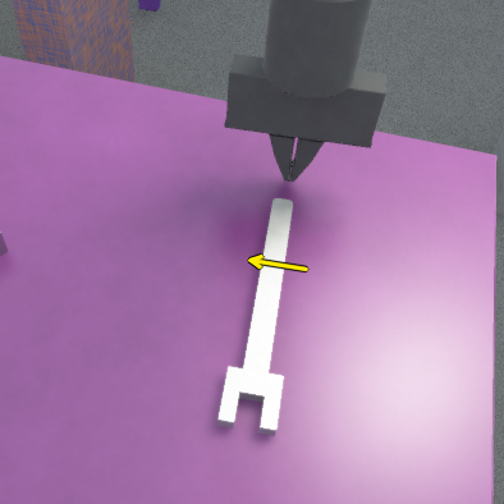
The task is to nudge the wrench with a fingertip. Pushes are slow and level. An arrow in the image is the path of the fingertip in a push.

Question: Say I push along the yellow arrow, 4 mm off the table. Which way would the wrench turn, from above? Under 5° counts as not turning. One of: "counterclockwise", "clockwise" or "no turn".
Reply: counterclockwise
